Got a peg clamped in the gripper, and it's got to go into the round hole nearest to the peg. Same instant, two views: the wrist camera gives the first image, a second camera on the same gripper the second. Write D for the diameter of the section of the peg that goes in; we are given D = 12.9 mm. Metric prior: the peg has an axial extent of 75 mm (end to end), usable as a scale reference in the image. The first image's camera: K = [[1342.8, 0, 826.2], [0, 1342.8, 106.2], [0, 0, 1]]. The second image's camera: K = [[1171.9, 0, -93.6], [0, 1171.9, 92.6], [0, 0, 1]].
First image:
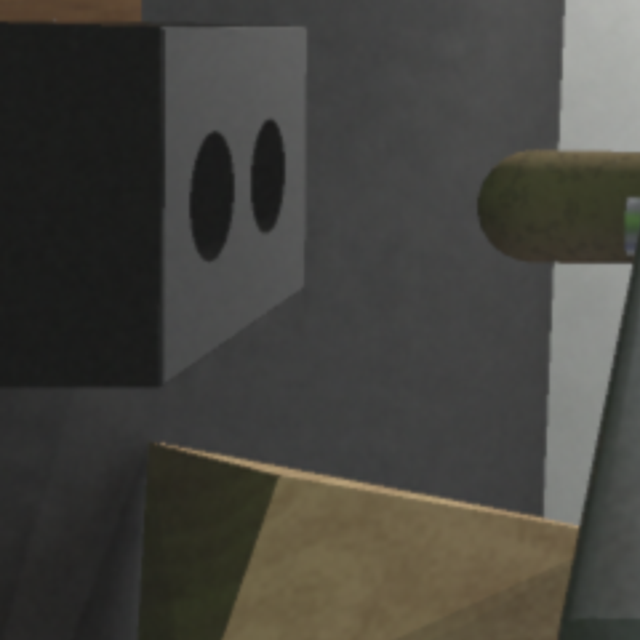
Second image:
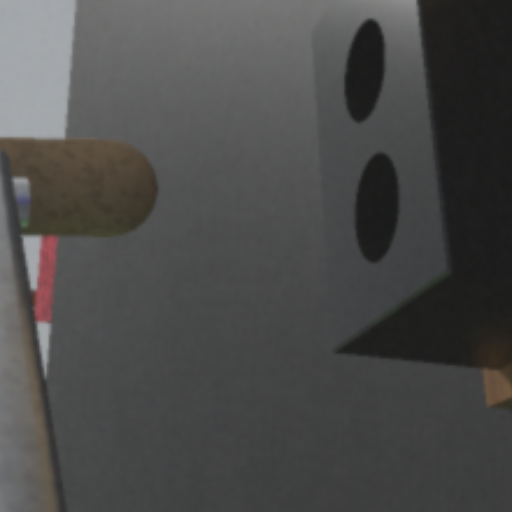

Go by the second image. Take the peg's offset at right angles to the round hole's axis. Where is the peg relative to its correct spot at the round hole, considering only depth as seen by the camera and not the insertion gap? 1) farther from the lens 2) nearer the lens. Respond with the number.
2
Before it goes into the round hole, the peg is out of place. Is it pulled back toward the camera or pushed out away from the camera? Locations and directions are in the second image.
Pulled back
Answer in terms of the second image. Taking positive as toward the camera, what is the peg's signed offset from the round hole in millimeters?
+1 mm
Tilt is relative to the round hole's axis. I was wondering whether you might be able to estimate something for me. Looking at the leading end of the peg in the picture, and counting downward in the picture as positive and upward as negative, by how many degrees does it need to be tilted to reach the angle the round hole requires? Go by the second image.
+5°
